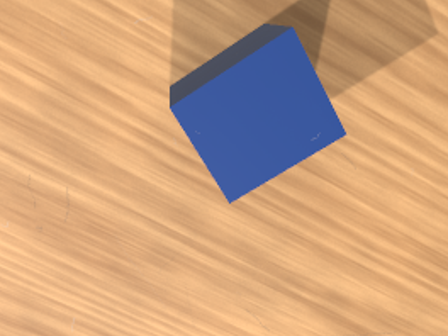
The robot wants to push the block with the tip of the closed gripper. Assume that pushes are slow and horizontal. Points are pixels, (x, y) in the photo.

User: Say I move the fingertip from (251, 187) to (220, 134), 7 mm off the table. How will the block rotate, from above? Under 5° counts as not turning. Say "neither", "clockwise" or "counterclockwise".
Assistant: clockwise
